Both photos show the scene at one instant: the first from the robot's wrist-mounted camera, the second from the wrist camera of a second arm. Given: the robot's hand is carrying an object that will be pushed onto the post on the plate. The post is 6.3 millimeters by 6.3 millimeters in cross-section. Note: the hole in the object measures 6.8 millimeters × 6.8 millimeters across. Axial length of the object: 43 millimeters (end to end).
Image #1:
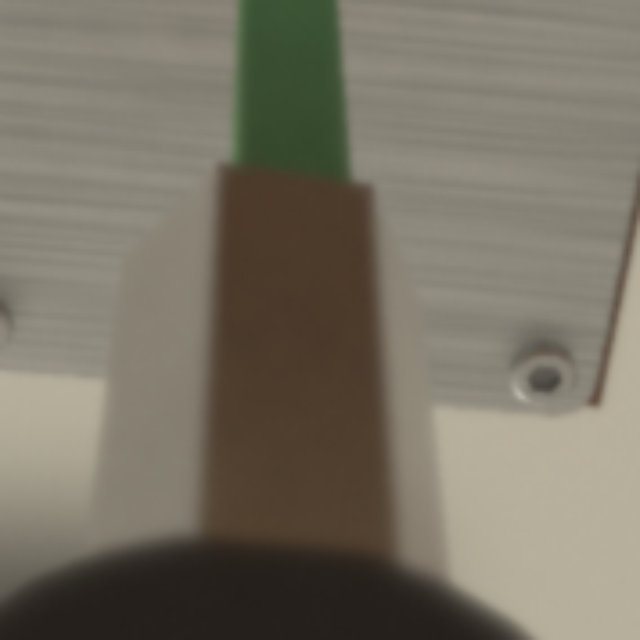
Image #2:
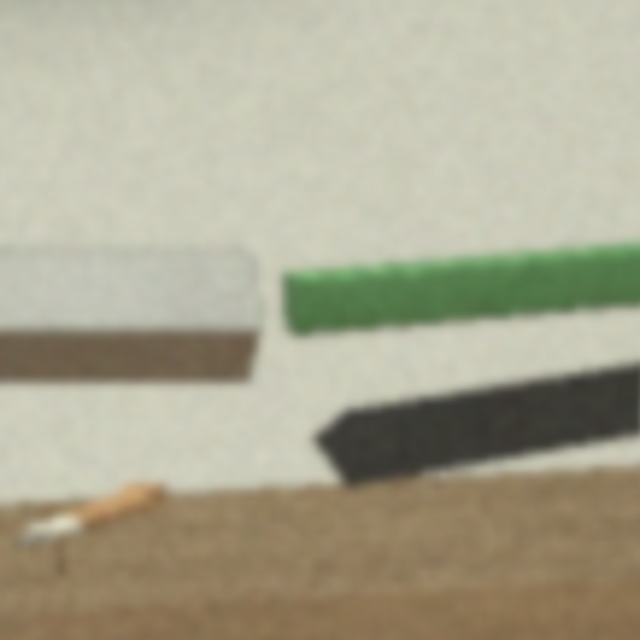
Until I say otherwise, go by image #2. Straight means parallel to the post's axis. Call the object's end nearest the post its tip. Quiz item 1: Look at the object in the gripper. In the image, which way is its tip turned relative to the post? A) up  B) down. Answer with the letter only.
B
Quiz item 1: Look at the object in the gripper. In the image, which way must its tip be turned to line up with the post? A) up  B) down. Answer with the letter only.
A
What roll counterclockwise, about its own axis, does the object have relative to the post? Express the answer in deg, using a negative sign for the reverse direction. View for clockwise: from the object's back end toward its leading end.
-4
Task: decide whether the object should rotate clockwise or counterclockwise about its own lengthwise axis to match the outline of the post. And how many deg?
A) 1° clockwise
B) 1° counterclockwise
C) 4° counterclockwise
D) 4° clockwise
C
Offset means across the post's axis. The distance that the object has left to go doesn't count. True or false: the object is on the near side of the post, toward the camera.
True
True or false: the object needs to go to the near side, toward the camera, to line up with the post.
False
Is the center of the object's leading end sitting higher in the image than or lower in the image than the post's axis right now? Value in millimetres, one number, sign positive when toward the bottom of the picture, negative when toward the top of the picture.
0.7
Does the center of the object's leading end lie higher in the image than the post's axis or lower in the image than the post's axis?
Lower
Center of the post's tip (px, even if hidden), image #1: (289, 242)
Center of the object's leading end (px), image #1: (272, 277)
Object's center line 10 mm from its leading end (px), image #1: (271, 407)
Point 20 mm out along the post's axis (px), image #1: (292, 477)
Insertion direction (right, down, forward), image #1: [-0.01, -0.42, 0.91]
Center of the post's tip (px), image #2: (288, 304)
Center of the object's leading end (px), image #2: (248, 314)
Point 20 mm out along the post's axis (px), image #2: (103, 320)
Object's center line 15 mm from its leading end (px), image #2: (108, 314)
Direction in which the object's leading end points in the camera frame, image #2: [0.99, -0.02, 0.12]
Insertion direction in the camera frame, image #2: [0.99, -0.10, 0.10]
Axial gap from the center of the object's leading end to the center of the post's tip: 4.5 mm
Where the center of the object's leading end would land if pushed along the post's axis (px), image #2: (290, 310)
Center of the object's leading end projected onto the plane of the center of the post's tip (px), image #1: (272, 232)
